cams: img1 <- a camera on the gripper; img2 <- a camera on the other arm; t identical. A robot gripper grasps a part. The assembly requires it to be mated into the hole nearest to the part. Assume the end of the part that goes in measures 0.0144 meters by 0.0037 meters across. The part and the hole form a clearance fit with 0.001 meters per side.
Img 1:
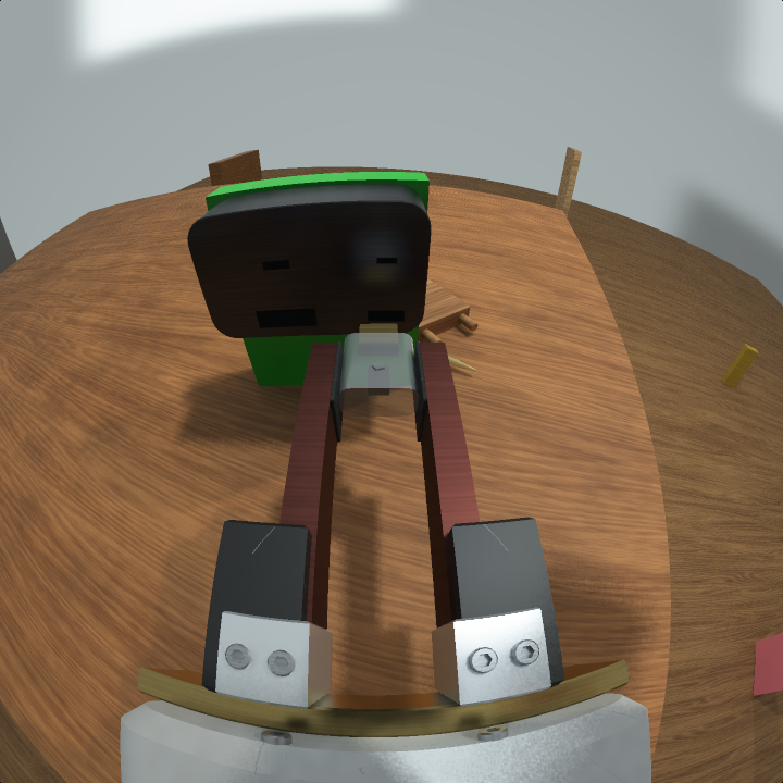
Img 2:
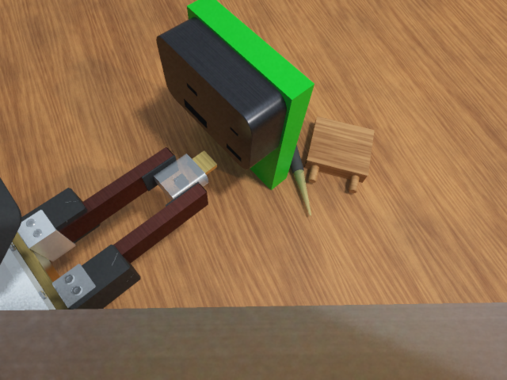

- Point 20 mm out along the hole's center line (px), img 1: (387, 344)
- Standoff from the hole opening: 18.2 mm
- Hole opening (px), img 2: (233, 152)
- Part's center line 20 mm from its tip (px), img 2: (187, 175)
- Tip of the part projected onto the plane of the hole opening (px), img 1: (378, 302)
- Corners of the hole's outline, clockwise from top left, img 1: (367, 310), (405, 310), (404, 321), (367, 321)
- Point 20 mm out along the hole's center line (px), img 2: (212, 168)
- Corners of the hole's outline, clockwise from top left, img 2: (226, 143), (241, 158), (241, 162), (226, 147)
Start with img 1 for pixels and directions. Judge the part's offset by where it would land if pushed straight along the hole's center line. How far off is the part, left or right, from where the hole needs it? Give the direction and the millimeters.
3.3 mm left
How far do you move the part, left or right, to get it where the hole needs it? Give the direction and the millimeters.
3.3 mm right
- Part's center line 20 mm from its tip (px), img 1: (378, 361)
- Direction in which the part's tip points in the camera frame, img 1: [-0.03, -0.73, 0.68]
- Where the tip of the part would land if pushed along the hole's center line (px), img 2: (230, 144)
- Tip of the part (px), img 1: (378, 327)
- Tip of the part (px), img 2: (210, 158)
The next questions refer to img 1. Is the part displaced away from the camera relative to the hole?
No
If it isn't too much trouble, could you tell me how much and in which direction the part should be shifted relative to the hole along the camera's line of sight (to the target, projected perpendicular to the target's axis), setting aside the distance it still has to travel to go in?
7.1 mm away from the camera
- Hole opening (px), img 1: (386, 315)
